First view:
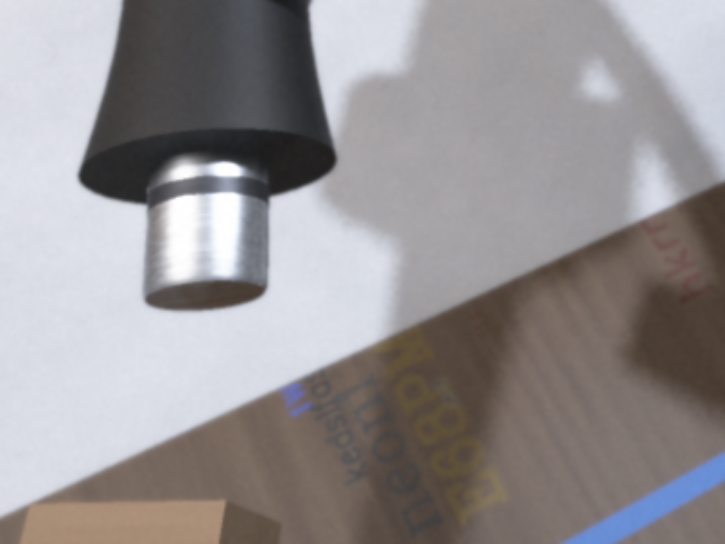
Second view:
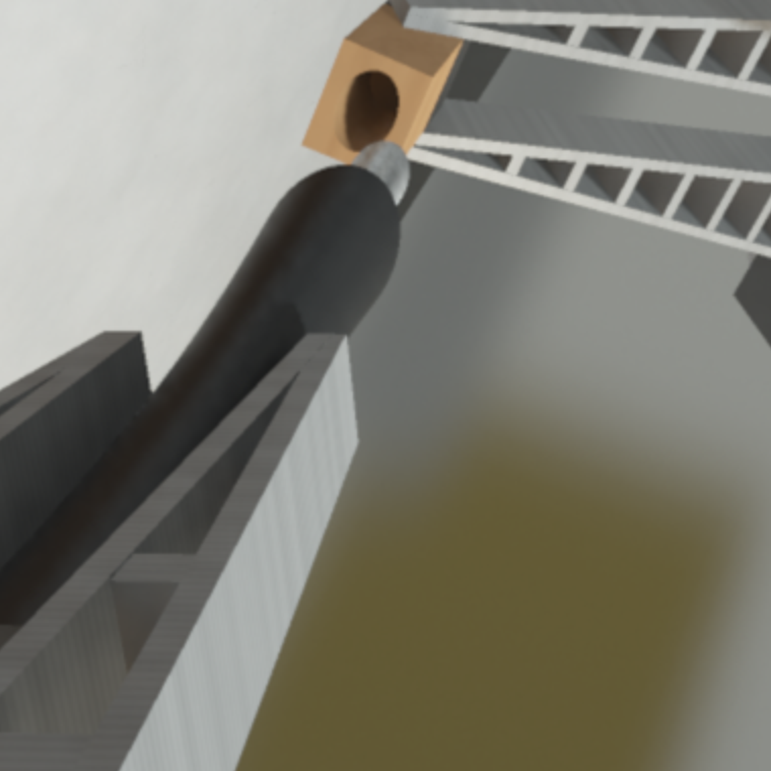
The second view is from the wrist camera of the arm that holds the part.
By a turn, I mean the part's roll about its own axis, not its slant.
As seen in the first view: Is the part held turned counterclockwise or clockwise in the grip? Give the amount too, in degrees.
29 degrees counterclockwise
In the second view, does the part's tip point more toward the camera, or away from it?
Away
